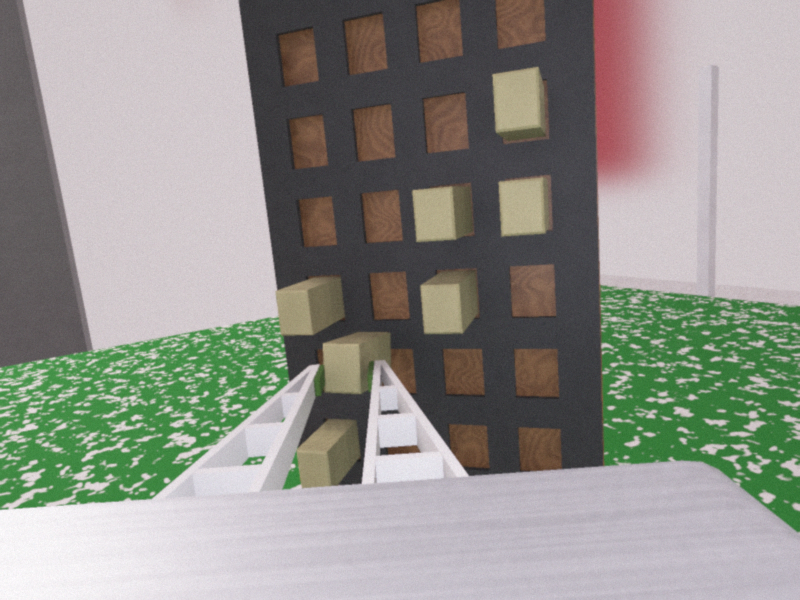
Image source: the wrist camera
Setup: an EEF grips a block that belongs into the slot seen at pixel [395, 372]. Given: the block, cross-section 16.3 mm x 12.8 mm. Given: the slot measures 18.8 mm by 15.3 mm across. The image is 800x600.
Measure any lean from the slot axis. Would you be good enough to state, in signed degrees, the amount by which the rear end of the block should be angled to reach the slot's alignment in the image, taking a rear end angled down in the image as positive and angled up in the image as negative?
+8°

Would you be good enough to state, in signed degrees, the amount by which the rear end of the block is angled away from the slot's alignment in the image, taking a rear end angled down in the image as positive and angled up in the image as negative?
-8°

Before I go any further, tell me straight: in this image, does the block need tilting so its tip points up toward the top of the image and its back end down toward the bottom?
Yes

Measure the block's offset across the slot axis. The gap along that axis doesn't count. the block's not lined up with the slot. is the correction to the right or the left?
to the right

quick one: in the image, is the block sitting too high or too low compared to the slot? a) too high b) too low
a

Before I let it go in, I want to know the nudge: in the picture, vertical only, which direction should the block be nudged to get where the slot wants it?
Down

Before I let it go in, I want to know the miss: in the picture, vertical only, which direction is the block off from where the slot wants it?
Up
